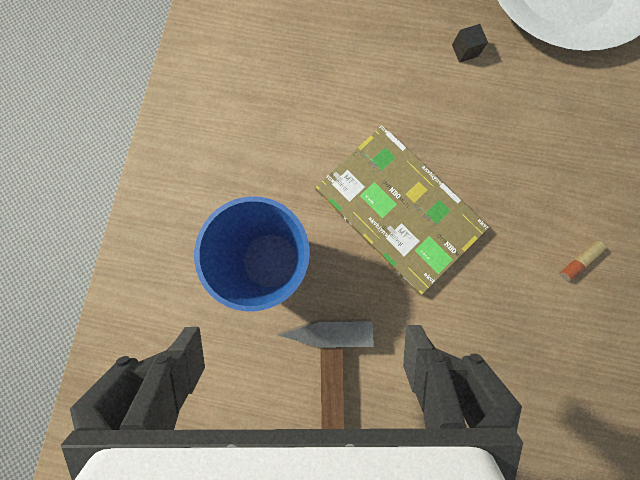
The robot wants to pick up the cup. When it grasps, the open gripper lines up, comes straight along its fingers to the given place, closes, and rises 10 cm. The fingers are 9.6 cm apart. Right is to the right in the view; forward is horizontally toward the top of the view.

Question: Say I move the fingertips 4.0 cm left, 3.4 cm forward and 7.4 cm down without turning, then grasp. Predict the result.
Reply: It's held firmly, and lifts cleanly.
